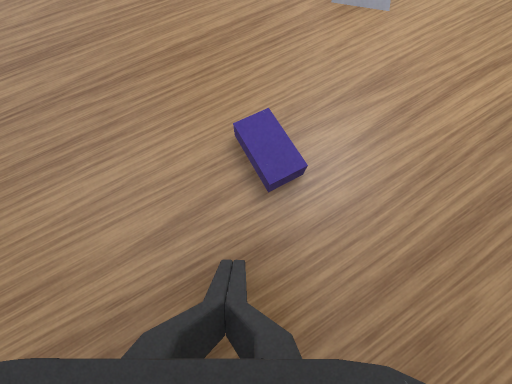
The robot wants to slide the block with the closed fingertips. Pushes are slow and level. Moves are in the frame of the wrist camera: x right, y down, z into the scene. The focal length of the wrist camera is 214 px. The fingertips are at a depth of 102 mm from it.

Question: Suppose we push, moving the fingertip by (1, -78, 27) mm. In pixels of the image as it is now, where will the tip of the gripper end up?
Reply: (239, 127)

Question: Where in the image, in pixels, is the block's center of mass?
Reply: (268, 149)

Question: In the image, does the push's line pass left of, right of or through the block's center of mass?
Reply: Left of it

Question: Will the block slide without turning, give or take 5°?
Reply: No.

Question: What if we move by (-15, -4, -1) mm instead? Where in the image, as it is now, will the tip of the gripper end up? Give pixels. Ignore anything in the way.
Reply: (201, 265)

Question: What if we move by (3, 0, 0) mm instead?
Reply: (238, 274)

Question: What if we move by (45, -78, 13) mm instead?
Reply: (319, 120)
